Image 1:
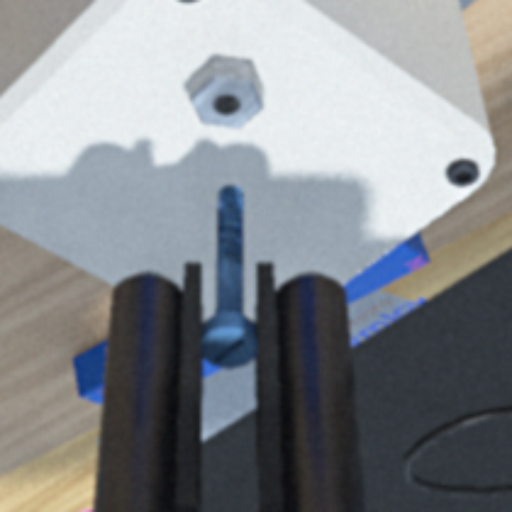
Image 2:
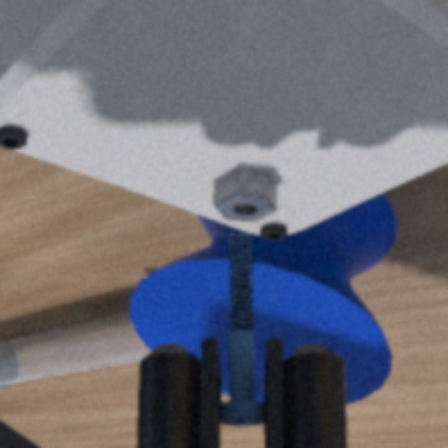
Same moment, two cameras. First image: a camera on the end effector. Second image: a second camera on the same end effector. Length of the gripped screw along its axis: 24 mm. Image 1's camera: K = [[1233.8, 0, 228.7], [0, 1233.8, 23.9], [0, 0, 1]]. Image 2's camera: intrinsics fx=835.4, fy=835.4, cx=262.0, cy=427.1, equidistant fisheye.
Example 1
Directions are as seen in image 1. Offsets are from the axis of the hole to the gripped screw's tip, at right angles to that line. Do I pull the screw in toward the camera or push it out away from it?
Pull it in toward the camera, 7 mm.
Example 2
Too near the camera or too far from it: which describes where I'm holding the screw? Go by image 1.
Too far from it.
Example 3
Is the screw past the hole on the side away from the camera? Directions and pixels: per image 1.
Yes
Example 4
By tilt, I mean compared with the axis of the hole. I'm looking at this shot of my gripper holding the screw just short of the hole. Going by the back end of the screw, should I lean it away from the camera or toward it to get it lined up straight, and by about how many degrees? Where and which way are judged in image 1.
Away from the camera, 5.9°
